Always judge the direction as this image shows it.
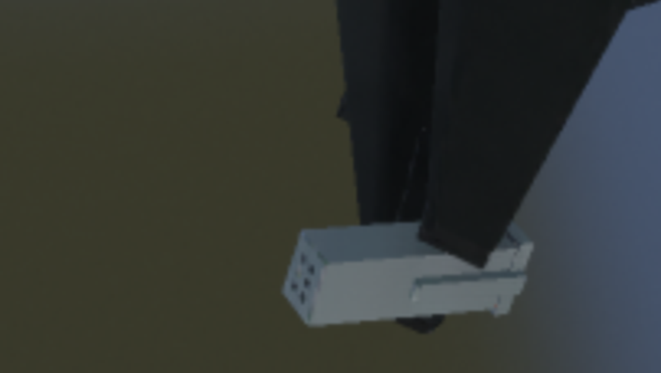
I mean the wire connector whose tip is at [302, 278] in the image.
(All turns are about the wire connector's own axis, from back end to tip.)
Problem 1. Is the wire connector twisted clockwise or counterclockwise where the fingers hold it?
Counterclockwise

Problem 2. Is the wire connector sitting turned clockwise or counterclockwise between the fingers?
Counterclockwise
